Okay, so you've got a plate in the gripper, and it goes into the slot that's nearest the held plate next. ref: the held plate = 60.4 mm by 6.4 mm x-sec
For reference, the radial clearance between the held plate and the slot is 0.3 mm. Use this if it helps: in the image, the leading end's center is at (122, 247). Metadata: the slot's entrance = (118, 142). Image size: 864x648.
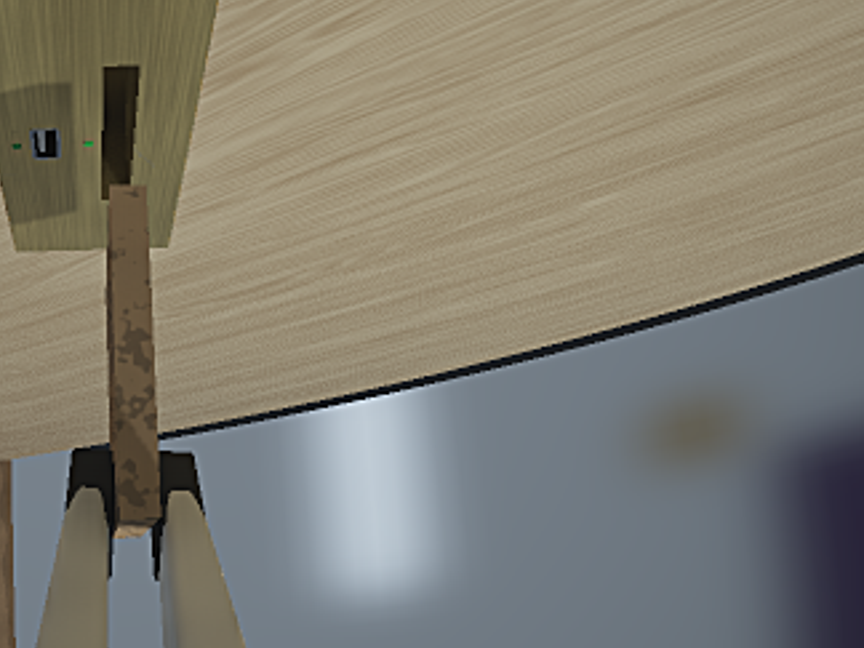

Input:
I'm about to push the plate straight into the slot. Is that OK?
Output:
Yes. It's lined up and straight, so guide it straight in.
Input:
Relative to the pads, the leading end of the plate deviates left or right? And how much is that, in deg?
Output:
left, 4°
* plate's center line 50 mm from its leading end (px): (131, 495)
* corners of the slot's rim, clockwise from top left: (102, 66), (140, 65), (129, 199), (101, 200)
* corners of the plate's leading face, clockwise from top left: (109, 184), (146, 184), (132, 293), (105, 294)
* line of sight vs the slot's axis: 62°
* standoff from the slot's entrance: 24.0 mm
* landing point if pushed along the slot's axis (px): (118, 142)
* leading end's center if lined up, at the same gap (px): (122, 247)
